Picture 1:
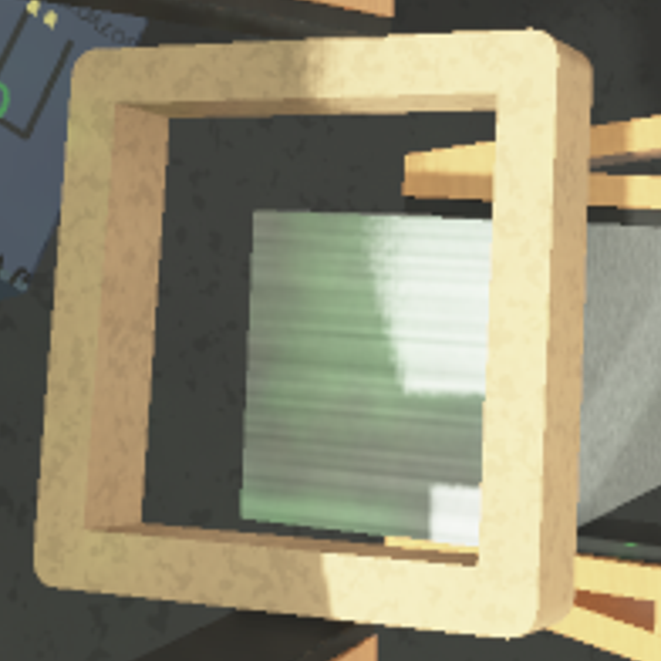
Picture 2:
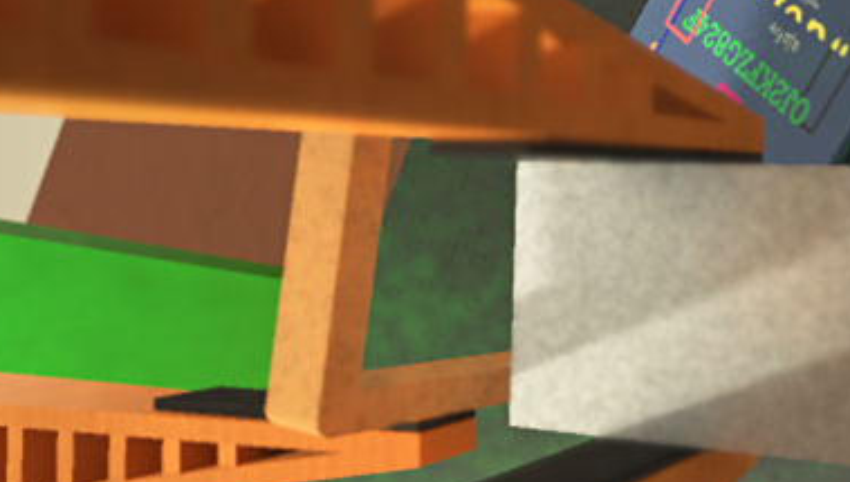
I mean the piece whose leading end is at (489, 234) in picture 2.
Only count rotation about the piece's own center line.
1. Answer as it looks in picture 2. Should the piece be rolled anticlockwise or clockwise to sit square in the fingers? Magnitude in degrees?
2.0° anticlockwise

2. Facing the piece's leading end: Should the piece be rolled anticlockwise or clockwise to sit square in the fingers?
Anticlockwise
